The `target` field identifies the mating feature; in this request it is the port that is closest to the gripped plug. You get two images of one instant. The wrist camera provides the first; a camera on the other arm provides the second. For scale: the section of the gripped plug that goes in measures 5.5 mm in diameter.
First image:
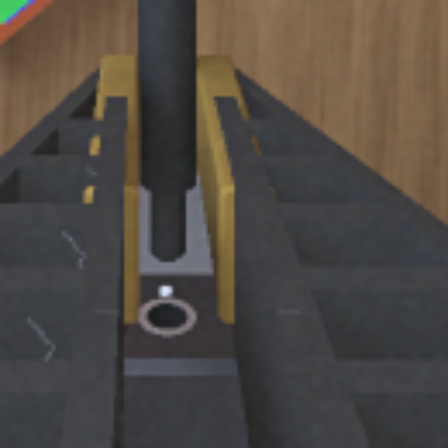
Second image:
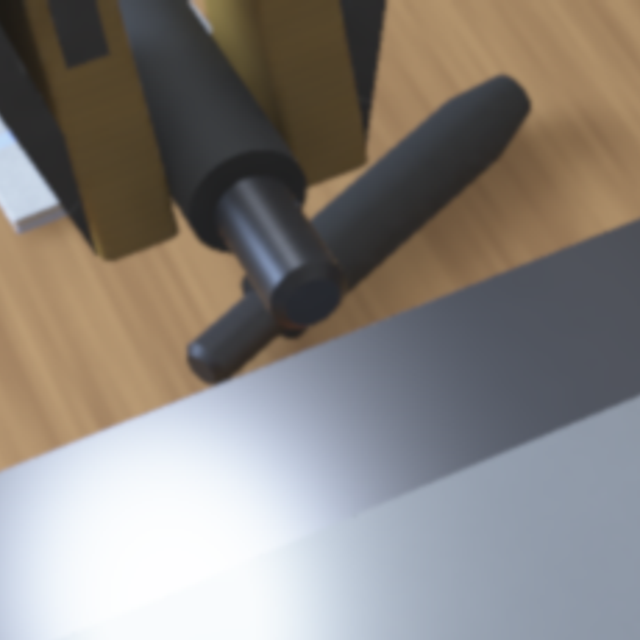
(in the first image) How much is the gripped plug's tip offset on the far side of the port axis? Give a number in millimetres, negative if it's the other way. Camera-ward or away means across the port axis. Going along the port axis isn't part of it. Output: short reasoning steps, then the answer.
The first image: tip at [168, 255], port at [167, 316]
The second image: tip at [313, 302], port at [382, 429]
Let g be the gap along the axis, d the offset away from the first image's camera, and s the offset to the right in the first image
s ≈ 0.2 mm
In the first image it looks 7.7 mm out along the axis: 0.84 g + 0.54 d = 7.7
In the second image it looks 9.3 mm out along the axis: 0.75 g - 0.64 d - 0.14 s = 9.3
Solving: g = 10.6 mm, d = -2.2 mm
Answer: -2.2
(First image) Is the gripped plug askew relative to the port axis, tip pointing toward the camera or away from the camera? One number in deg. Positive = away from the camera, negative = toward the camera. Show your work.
If it were straight, the gripped plug would be seen about 60° from end-on
It's seen about 61° from end-on
Its tail end leans 61 - 60 = 1° away from the camera, so its tip points toward the camera
Answer: -1
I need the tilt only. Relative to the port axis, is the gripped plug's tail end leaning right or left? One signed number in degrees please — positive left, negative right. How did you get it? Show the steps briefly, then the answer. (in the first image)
Tip at [168, 255]
30 mm back along its center line: [167, 52]
If it were straight, that would be at [167, 52]
The difference has a component of 0.6 px left
At about 6.74 px/mm, that's 0.6 / 6.74 = 0.1 mm
Its tail end leans asin(0.1 / 30) = 0° that way
Answer: 0
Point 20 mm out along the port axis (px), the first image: [166, 183]
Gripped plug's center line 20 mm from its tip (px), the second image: [198, 125]
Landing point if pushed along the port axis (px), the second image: [379, 405]
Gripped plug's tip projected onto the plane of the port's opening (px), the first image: [168, 325]
